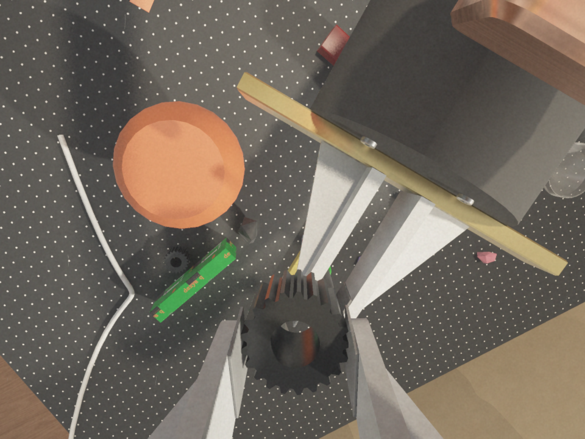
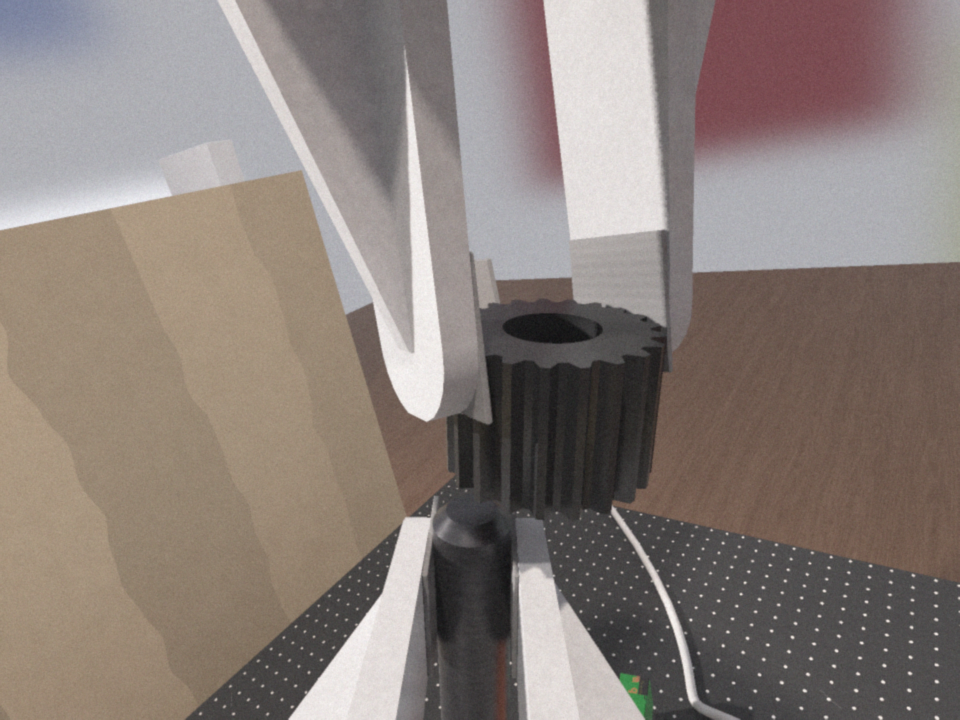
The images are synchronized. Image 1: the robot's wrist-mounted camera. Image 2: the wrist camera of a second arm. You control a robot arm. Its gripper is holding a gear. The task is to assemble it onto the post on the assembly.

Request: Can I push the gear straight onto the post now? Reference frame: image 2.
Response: No. Move the gear 10.3 mm left and 0.6 mm towards the camera. Then guide it straight on.
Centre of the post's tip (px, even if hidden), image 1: (324, 317)
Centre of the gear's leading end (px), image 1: (295, 313)
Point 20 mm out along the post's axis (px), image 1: (329, 349)
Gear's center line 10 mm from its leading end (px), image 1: (295, 328)
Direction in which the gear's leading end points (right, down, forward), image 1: [0.02, -0.15, 0.99]
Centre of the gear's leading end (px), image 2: (546, 458)
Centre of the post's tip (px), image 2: (471, 509)
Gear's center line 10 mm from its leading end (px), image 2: (549, 391)
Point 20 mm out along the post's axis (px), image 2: (469, 379)
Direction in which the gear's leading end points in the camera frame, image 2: [0.01, 0.93, 0.36]
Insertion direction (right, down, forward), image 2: [0.01, 0.93, 0.36]
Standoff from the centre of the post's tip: 8.2 mm
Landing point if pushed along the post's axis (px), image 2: (544, 508)
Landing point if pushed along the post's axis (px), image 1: (296, 302)
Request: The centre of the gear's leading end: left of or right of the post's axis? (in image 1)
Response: Left
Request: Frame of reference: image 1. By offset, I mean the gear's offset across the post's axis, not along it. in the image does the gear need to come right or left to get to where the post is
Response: right
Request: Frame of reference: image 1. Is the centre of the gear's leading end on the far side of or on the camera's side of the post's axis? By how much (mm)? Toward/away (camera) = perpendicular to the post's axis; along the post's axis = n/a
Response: 5.6 mm to the camera's side
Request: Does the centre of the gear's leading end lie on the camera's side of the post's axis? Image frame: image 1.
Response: Yes
